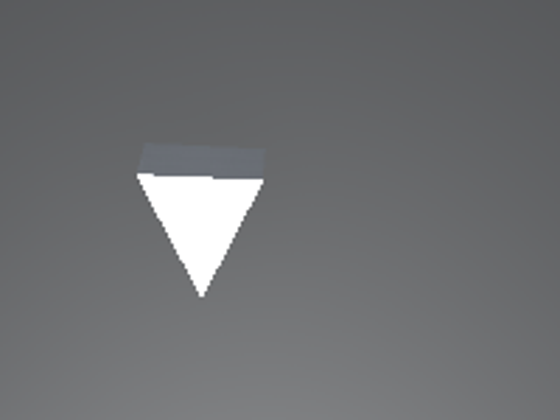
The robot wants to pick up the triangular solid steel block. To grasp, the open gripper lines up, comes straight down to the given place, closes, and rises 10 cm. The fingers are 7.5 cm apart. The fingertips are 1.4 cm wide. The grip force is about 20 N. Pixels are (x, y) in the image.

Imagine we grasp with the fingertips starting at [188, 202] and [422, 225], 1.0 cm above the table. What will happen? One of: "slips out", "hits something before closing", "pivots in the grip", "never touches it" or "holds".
hits something before closing
